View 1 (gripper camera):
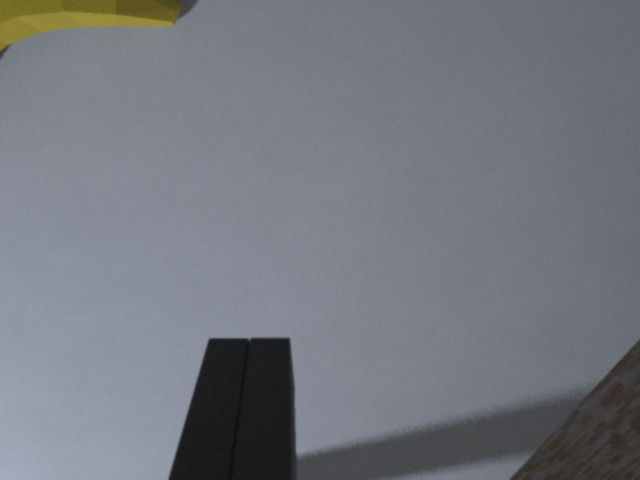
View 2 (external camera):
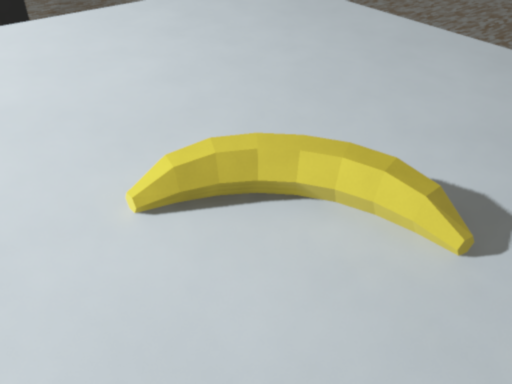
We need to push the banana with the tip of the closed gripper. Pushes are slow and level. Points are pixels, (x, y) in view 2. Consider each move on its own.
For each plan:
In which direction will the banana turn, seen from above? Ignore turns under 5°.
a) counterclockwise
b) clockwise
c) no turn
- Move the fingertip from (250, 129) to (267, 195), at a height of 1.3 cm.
a
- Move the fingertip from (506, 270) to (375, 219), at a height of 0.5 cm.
c
